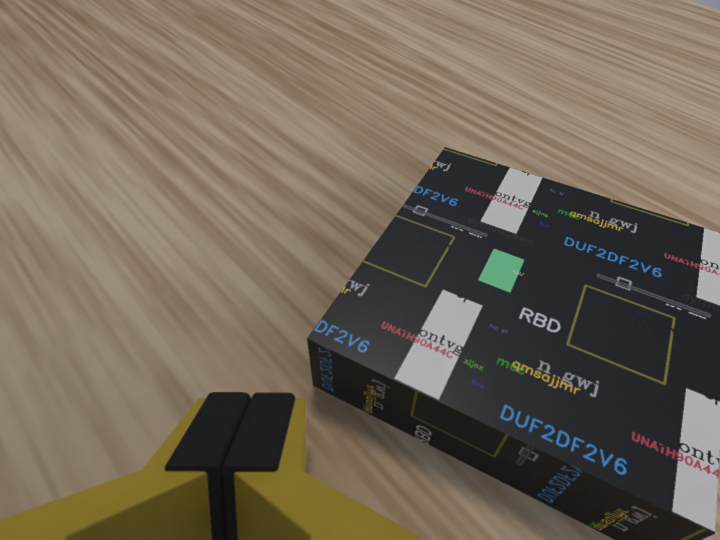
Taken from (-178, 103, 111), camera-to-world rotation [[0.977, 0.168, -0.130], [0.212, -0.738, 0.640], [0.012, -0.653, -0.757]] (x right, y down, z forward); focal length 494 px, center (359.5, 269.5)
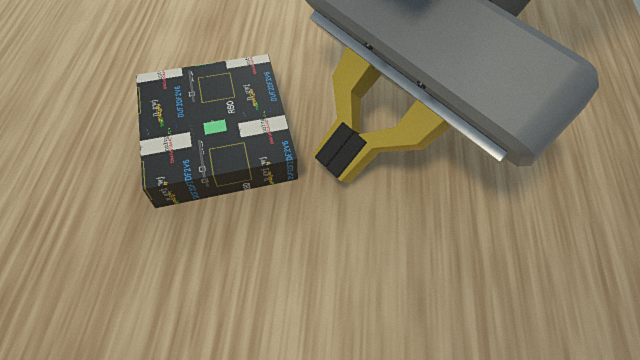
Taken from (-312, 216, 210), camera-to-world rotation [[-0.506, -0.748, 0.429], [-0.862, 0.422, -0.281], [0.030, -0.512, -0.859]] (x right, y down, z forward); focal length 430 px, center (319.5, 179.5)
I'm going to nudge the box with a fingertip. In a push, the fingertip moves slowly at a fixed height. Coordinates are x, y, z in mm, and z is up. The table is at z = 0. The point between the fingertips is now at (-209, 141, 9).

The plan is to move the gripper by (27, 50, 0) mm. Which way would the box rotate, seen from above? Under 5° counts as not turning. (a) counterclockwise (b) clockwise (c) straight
b
